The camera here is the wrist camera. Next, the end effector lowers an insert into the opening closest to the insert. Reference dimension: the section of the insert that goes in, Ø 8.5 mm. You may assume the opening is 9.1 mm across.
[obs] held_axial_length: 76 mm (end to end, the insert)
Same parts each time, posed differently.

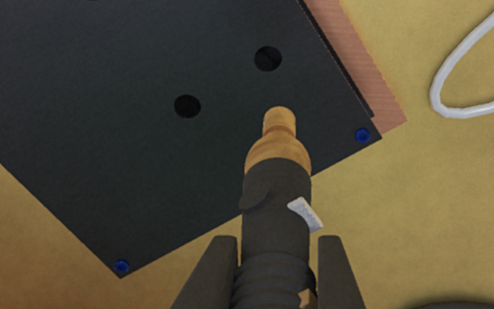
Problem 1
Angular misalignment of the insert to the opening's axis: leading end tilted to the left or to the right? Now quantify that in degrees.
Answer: 1 degree right
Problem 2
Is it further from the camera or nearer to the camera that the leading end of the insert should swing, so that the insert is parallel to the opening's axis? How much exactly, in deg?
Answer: 1 degree further

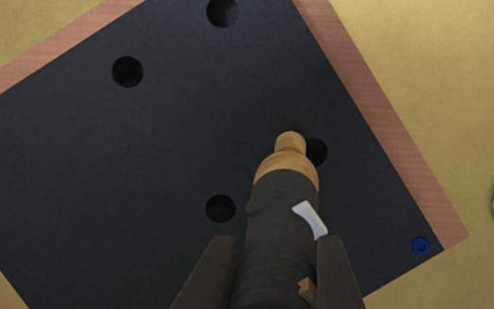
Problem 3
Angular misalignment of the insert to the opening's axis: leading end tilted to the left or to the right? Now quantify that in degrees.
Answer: 1 degree right
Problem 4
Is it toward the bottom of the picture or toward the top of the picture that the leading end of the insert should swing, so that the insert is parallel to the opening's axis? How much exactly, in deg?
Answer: 10 degrees down

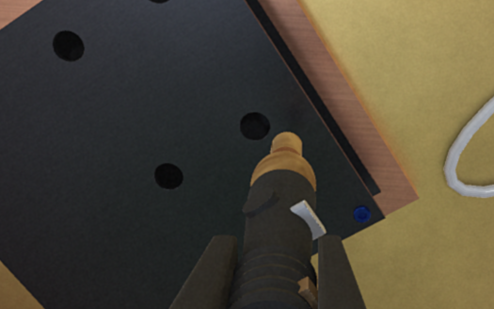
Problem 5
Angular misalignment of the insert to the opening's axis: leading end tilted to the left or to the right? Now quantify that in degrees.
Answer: 2 degrees left
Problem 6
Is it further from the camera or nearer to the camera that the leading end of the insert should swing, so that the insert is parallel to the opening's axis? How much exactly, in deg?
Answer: 1 degree nearer

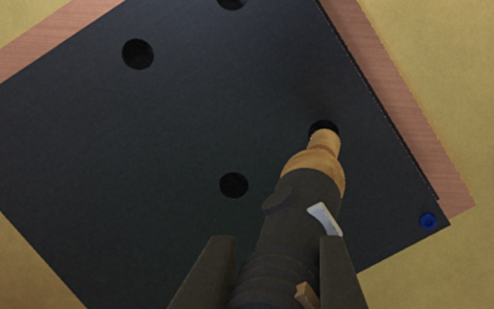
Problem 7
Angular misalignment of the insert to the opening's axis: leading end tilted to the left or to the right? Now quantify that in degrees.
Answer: 8 degrees right
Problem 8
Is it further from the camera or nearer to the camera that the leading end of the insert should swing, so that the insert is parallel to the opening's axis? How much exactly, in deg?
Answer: 2 degrees further
